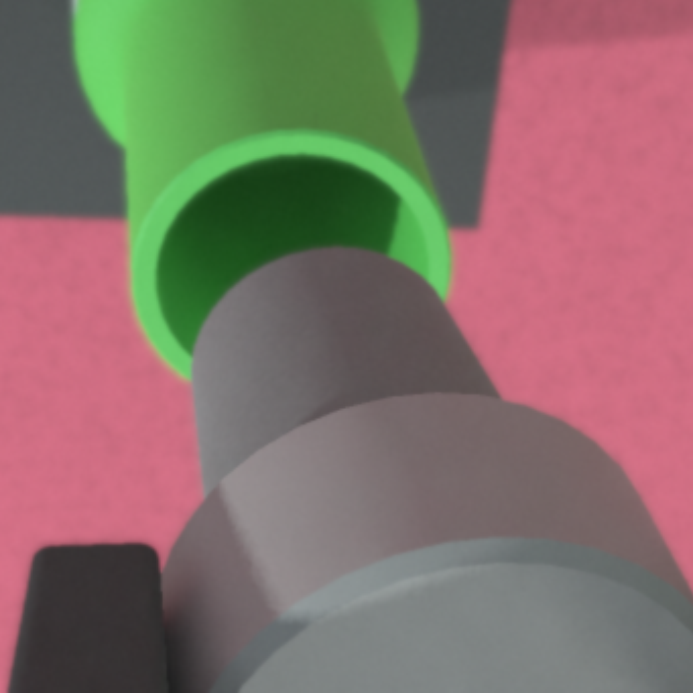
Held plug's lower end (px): x=324, y=364
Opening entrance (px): x=292, y=276
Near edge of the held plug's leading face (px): x=302, y=251
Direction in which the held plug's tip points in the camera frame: [-0.13, -0.43, 0.89]
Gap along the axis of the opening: 22.3 mm
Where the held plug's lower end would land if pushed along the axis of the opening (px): x=297, y=228
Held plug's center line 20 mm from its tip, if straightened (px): x=356, y=520

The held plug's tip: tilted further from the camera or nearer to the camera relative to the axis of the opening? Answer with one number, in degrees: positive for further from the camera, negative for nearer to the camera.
-1

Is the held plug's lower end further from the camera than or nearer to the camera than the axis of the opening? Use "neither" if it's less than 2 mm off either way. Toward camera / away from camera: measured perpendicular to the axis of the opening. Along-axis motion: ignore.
Nearer

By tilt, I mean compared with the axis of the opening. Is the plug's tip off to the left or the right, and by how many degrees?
The left, 4°

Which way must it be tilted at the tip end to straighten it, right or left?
right
